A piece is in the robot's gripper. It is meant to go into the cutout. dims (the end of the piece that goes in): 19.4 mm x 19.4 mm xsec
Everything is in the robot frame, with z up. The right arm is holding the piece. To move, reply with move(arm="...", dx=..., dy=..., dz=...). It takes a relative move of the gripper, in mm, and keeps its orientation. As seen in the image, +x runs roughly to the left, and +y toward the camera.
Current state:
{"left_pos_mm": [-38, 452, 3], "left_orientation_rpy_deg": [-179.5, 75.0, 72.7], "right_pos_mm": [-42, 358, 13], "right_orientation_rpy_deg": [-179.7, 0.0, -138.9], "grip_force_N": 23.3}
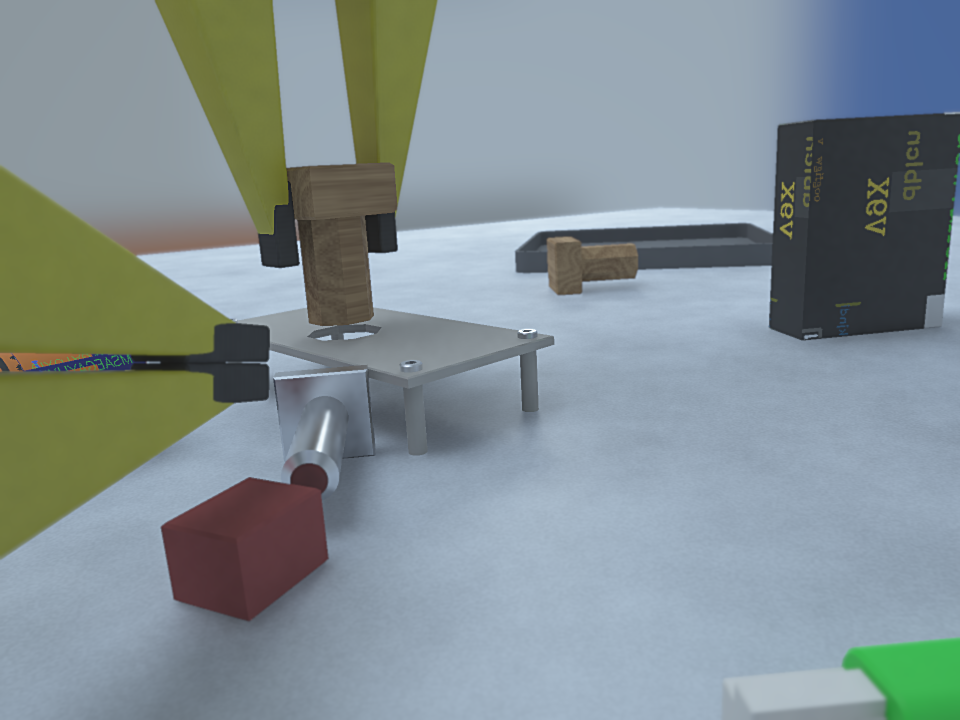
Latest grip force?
23.3 N
